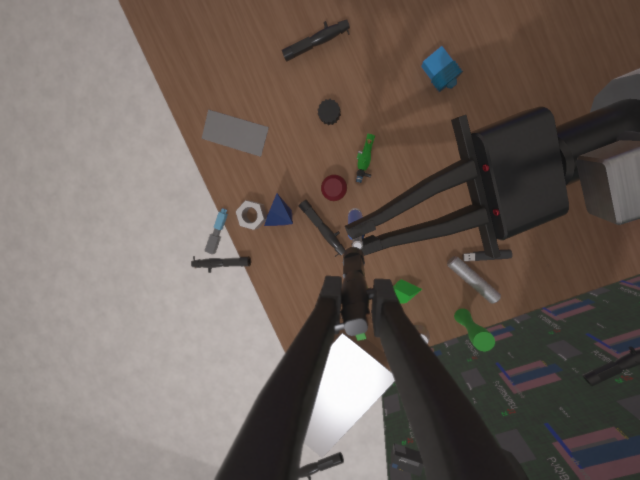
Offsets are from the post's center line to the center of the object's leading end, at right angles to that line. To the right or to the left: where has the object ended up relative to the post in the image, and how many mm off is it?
To the left, 3.1 mm

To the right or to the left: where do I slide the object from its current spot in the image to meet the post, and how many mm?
To the right, 3.1 mm
